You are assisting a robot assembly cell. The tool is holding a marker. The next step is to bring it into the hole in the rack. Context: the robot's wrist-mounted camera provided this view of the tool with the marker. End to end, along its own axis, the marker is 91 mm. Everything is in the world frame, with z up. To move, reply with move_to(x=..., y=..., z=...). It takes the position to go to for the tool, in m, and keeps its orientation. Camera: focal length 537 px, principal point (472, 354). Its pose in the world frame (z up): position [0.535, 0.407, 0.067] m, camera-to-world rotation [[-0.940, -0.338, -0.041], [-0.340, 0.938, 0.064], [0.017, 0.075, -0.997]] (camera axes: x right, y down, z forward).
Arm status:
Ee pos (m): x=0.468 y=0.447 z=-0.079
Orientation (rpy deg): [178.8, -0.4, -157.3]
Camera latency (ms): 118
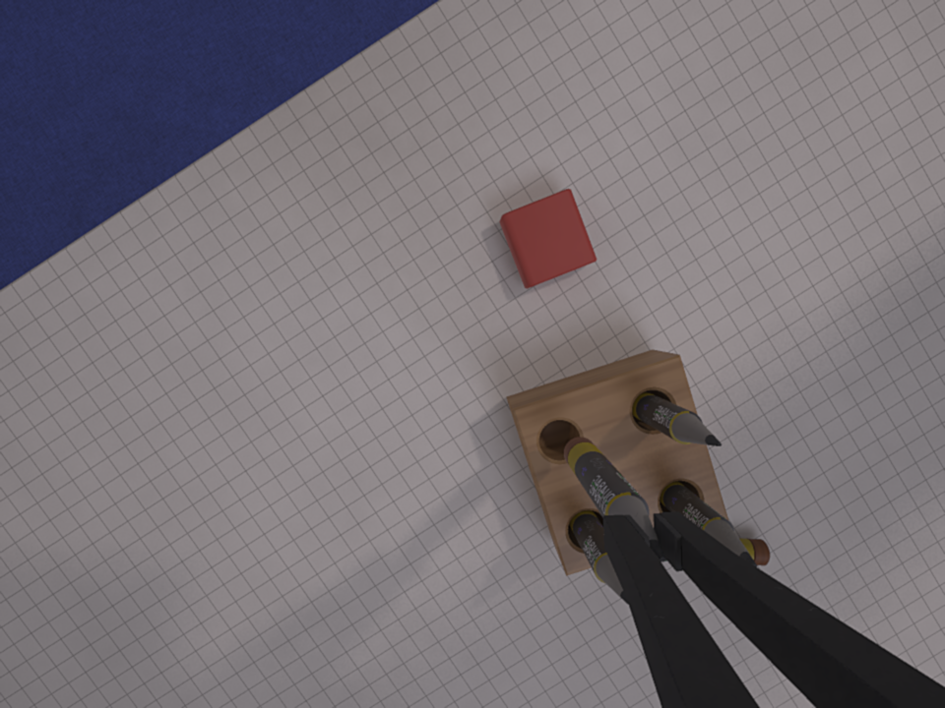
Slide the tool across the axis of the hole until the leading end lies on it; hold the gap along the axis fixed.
move_to(x=0.471, y=0.450, z=-0.079)
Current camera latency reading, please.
118 ms
